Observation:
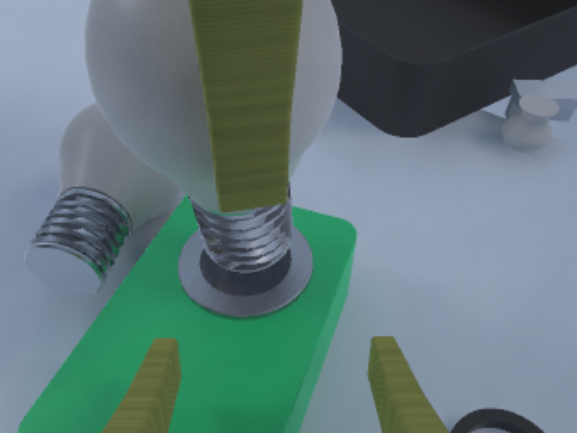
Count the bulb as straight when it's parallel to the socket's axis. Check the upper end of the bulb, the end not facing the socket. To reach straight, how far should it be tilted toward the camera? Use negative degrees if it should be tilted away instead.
-5.3°
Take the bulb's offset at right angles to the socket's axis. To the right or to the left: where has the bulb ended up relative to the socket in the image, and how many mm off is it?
To the right, 1.4 mm
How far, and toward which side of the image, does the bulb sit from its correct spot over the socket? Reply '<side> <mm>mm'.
right 1.4mm
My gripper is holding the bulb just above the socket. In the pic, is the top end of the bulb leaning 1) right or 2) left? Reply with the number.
2
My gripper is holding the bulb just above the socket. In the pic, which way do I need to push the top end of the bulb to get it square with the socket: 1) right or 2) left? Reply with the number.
1
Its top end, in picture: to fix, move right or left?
right
